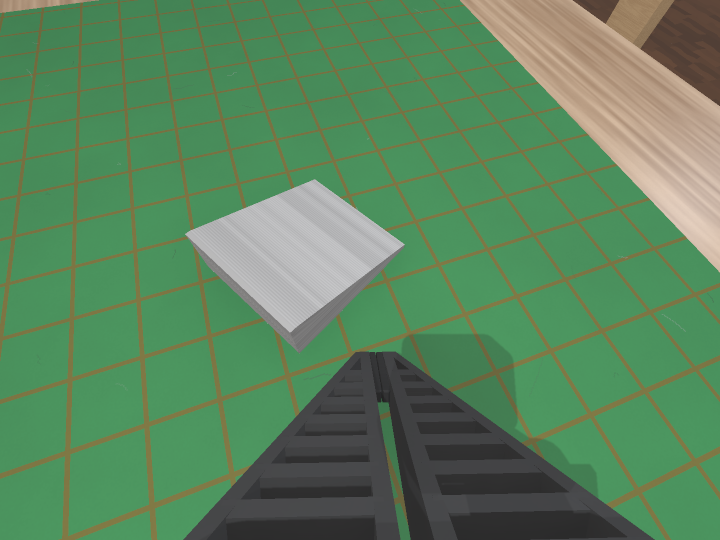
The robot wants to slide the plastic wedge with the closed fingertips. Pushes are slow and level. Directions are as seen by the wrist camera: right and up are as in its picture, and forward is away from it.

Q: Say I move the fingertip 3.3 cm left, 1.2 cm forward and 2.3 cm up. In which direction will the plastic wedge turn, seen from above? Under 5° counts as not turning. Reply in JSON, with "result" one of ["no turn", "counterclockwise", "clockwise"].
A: {"result": "clockwise"}
